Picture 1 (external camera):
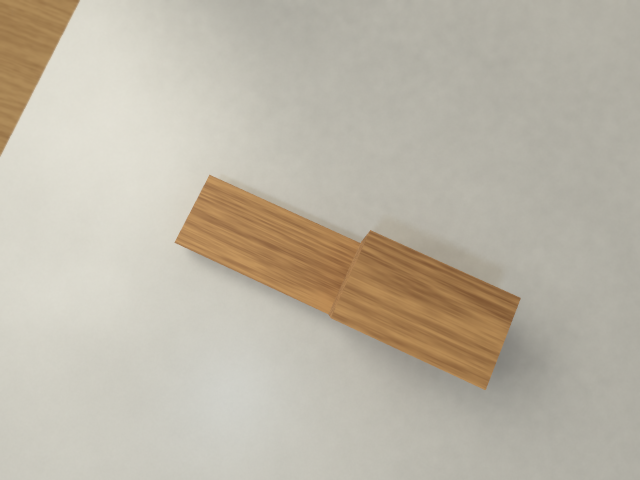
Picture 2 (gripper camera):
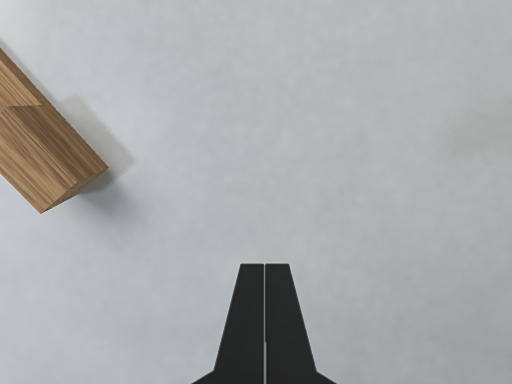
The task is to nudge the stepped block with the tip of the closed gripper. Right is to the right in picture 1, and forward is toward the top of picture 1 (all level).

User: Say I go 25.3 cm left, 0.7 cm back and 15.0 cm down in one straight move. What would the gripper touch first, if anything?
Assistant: Nothing
